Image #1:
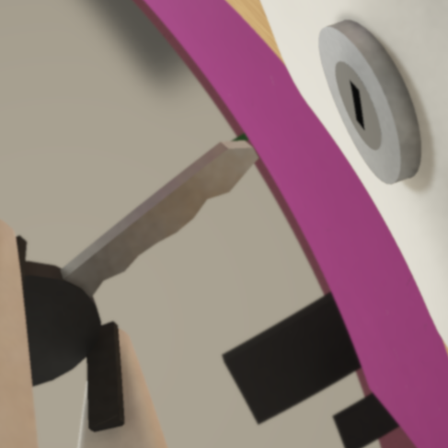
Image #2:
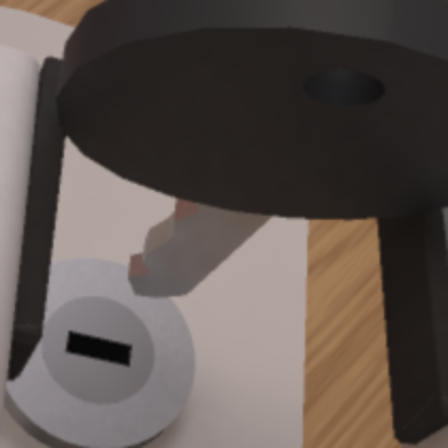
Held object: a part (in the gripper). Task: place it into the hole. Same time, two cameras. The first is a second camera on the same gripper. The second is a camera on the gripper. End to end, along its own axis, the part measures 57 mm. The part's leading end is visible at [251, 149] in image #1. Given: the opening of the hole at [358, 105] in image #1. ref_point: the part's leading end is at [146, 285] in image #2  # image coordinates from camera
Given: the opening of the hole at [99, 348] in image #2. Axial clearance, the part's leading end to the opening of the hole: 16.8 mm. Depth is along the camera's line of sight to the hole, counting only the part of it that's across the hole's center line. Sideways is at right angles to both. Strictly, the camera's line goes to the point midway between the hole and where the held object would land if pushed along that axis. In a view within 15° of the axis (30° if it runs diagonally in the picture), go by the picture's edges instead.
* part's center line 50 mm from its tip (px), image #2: [332, 74]
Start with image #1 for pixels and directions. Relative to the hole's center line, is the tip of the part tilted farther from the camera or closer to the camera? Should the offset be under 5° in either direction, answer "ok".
farther
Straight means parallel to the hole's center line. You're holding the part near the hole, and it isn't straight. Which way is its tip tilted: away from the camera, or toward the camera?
away
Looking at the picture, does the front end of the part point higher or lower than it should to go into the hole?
higher
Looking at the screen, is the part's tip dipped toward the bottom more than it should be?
No
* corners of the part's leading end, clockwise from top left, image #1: [244, 140], [253, 147], [258, 157], [250, 150]
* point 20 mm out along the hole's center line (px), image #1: [229, 154]
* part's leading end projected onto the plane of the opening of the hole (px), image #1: [360, 108]
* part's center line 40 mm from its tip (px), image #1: [34, 319]
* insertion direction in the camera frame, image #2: [-0.39, 0.48, 0.79]
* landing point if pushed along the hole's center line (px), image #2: [98, 354]
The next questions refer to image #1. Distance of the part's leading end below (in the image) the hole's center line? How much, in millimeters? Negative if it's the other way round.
0.4
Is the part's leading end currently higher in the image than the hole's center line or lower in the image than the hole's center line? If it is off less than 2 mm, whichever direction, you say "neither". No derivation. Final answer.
neither
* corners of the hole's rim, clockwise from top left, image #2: [68, 330], [132, 345], [129, 367], [64, 352]
